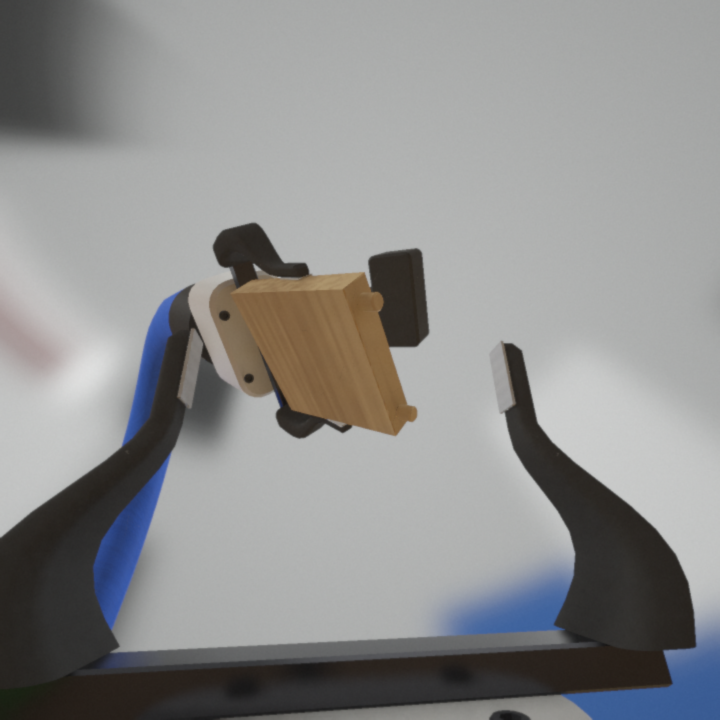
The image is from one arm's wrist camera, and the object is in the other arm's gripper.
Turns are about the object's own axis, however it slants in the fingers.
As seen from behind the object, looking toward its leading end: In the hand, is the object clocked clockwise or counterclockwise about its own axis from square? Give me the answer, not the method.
clockwise

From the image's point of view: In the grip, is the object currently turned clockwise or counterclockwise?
counterclockwise

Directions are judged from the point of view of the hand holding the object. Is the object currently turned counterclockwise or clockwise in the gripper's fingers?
clockwise

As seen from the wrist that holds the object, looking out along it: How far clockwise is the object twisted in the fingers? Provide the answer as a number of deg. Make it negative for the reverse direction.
9
